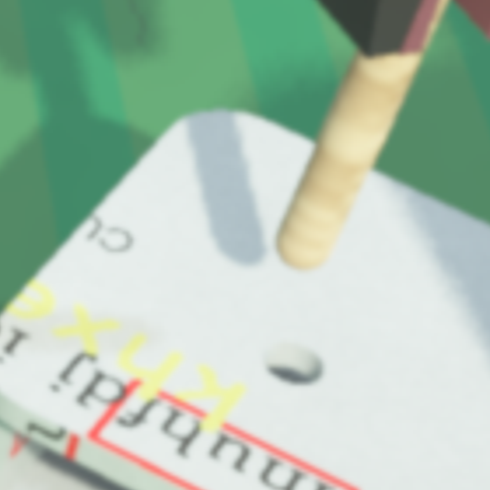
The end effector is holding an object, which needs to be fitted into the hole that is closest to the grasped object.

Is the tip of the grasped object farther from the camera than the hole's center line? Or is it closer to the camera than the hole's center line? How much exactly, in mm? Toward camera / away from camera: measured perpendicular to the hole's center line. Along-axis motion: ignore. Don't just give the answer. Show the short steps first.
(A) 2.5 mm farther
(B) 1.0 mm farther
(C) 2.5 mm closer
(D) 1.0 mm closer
Leading end at [294, 263], hole at [293, 363]
Gap along the axis ≈ 7.9 mm
Pushed straight in, it lands at [270, 335]
Its miss has a component of 19.3 px farther from the camera
Scale that way ≈ 7.83 px/mm
Offset = 19.3 / 7.83 = 2.5 mm
So: A

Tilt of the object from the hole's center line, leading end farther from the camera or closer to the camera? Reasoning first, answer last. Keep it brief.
Leading end at [294, 263]
20 mm back along its center line: [382, 66]
If it were straight, that would be at [358, 68]
The difference has a component of 10.4 px farther from the camera
At about 7.46 px/mm, that's 10.4 / 7.46 = 1.4 mm
Its tail end leans asin(1.4 / 20) = 4° that way, so its leading end points closer to the camera
So: Closer

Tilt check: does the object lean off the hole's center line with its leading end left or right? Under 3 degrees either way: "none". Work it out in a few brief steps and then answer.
Leading end at [294, 263]
20 mm back along its center line: [382, 66]
If it were straight, that would be at [358, 68]
The difference has a component of 22.3 px right
At about 13.21 px/mm, that's 22.3 / 13.21 = 1.7 mm
Its tail end leans asin(1.7 / 20) = 5° that way, so its leading end points left
So: Left

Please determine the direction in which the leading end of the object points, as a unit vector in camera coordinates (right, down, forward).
[-0.24, 0.75, 0.62]
